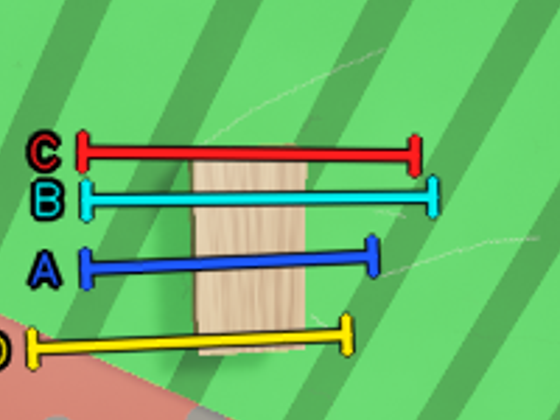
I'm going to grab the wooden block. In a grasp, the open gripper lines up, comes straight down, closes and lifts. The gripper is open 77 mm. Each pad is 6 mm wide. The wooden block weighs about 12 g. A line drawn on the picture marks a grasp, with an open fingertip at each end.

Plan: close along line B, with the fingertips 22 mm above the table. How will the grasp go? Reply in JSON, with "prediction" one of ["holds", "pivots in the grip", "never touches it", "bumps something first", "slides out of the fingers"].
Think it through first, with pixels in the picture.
Open fingertips: (86, 200) and (433, 196)
Way in: clear.
Between the pads: nothing. They close 5 mm short of it.
Answer: {"prediction": "never touches it"}
